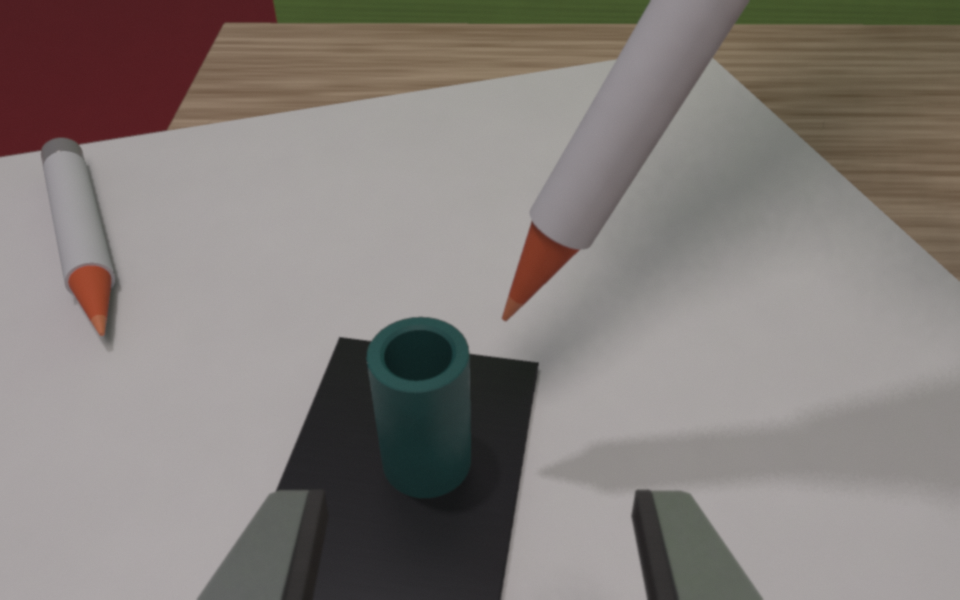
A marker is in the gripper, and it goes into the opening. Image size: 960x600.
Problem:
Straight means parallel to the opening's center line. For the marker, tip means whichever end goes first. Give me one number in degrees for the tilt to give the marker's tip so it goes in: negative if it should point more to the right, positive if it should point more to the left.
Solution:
-26°

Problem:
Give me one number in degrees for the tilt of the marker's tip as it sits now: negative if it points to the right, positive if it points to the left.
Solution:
+26°

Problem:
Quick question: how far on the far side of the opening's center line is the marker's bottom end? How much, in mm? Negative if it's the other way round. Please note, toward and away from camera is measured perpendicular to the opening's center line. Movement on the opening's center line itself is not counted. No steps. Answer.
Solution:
3

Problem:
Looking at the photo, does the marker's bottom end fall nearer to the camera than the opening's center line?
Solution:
no

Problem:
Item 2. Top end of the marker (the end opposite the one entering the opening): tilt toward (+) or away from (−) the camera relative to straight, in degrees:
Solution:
-8°

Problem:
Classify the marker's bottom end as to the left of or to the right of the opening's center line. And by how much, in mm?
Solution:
right, 25 mm

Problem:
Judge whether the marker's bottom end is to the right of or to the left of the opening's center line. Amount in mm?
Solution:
right, 25 mm

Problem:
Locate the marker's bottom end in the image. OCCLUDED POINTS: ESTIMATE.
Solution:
(504, 319)

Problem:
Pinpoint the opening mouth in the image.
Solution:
(418, 352)

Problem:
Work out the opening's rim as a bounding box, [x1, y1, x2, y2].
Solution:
[383, 327, 452, 378]

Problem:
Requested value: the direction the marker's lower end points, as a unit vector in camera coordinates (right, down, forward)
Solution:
[-0.43, 0.74, 0.52]

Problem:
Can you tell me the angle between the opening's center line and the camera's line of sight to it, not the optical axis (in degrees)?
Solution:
43°

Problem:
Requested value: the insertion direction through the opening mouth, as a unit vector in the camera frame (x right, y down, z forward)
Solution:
[0.00, 0.72, 0.69]

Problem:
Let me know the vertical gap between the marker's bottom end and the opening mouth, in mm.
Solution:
10 mm

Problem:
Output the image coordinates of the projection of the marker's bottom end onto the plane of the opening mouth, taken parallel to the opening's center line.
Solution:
(503, 342)

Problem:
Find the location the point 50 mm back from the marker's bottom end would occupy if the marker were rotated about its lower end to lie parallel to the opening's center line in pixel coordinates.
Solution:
(508, 174)

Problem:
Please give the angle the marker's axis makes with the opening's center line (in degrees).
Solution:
27°
